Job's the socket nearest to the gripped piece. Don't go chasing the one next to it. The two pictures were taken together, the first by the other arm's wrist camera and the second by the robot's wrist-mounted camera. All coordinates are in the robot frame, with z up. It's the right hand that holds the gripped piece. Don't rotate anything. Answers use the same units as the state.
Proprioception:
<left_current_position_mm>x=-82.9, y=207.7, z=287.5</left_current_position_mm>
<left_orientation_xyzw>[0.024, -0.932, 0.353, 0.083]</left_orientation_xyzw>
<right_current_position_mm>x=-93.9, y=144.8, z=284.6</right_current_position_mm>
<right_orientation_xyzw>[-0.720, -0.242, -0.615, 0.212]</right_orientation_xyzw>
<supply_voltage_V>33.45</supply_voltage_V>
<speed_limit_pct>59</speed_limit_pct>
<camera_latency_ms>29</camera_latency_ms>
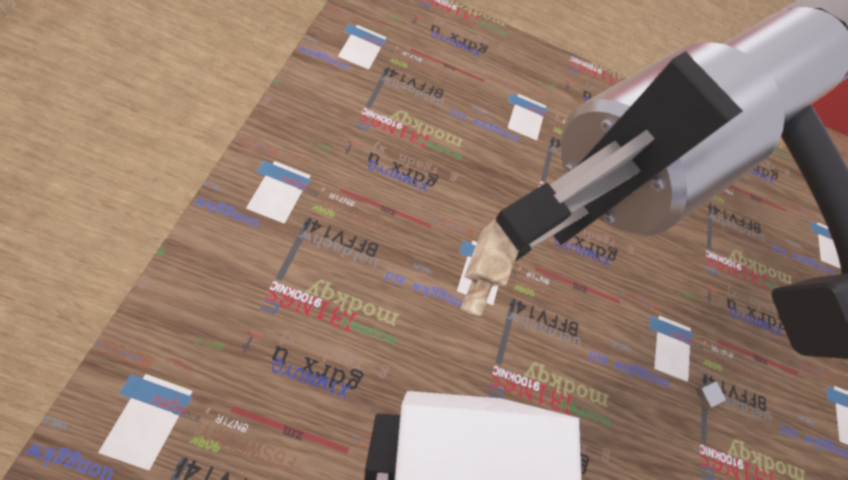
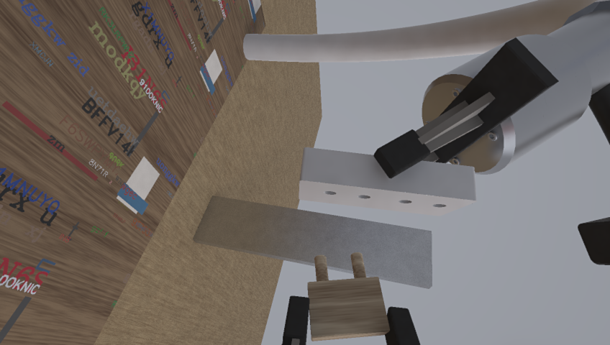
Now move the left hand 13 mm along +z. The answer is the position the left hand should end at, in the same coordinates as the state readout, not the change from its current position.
x=-82.9, y=207.7, z=300.5
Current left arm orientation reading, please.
[0.024, -0.932, 0.353, 0.083]
